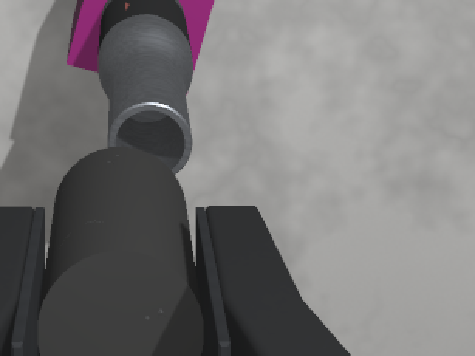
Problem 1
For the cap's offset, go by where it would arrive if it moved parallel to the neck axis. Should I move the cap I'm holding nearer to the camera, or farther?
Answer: I should move it nearer.

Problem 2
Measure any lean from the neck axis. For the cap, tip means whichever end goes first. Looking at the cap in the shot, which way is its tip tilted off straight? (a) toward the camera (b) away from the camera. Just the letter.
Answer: b

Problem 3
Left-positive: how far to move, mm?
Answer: -5.1 mm

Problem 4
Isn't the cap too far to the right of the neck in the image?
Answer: No
